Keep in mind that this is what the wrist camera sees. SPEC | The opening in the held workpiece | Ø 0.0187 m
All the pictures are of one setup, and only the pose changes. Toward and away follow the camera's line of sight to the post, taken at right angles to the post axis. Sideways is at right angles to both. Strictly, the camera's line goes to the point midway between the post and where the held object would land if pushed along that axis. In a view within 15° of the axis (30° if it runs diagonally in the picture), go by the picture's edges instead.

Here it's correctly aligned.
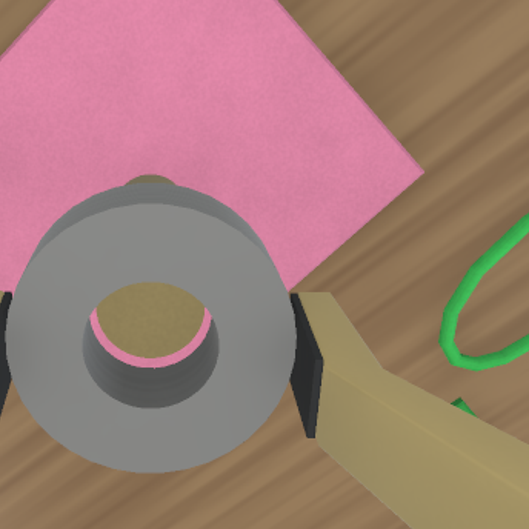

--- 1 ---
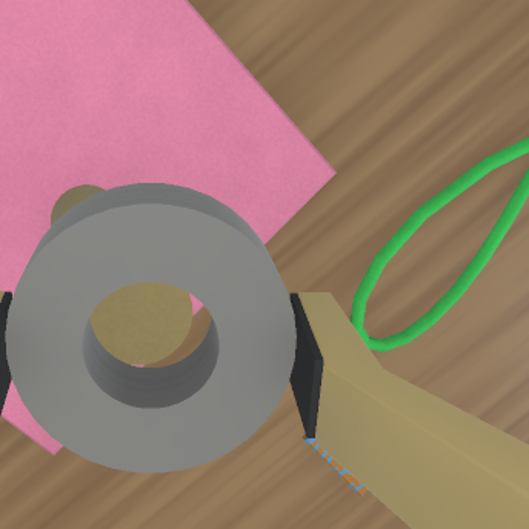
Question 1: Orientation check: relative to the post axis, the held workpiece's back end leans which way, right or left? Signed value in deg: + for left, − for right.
10.4
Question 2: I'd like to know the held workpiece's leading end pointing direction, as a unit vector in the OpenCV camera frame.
[0.01, -0.37, 0.93]
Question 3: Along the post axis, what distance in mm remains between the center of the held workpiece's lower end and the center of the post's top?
5.7 mm
